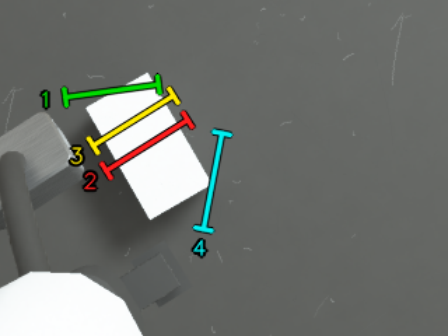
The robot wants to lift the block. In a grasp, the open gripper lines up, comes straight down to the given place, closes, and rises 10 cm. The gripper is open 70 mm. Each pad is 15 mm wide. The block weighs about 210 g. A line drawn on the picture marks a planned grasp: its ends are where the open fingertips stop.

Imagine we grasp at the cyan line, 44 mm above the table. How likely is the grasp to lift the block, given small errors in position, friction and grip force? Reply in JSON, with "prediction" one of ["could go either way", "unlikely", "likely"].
{"prediction": "unlikely"}
